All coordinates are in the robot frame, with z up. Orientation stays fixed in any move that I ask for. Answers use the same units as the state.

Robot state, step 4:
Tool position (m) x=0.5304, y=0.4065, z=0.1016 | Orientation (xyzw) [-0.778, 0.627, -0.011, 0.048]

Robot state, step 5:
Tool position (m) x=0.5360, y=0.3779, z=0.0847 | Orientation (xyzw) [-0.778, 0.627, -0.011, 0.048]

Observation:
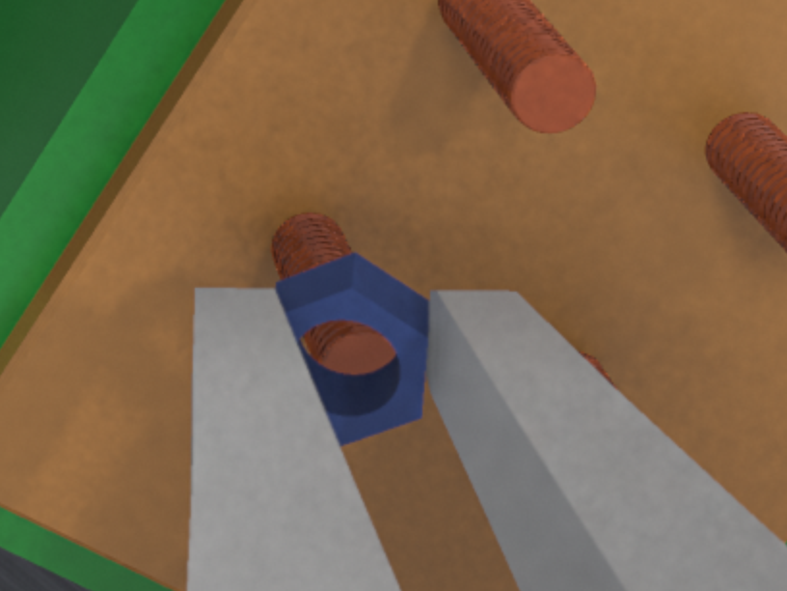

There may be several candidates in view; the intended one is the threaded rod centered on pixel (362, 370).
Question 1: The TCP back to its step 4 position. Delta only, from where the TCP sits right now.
x=-0.0056, y=0.0286, z=0.0169
